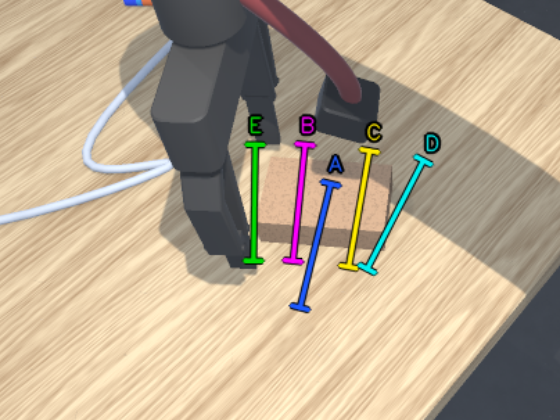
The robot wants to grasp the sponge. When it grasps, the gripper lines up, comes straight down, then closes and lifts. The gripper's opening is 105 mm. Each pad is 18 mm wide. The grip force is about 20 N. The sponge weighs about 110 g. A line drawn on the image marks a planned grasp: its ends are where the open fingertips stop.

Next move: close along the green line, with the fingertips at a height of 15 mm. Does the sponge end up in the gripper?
No
